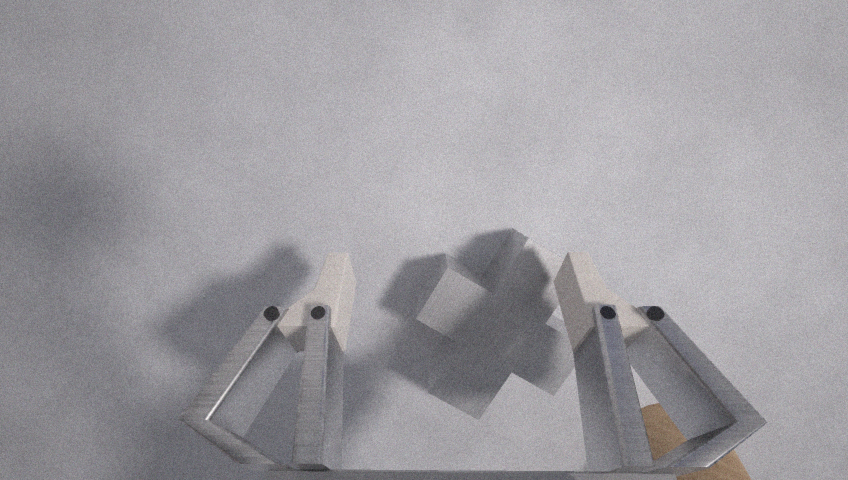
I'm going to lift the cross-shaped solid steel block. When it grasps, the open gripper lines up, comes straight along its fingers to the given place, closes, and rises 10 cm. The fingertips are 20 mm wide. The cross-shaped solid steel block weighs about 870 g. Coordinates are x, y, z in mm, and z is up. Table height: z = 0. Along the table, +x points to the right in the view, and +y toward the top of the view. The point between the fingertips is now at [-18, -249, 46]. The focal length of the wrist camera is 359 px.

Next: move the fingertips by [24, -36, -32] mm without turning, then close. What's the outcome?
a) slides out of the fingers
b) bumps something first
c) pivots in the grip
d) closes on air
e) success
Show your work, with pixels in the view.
Open fingertips: [417, 323] and [581, 323]
Their height above the table: 14 mm
Way in: clear.
The fingers overlap it by 30 mm from their tips.
Width at the pads: 72 mm
Once gripped, the pads press on it head-on.
Weight: about 870 g
Center of mass: [496, 320]
The pads can hold that.
Answer: e
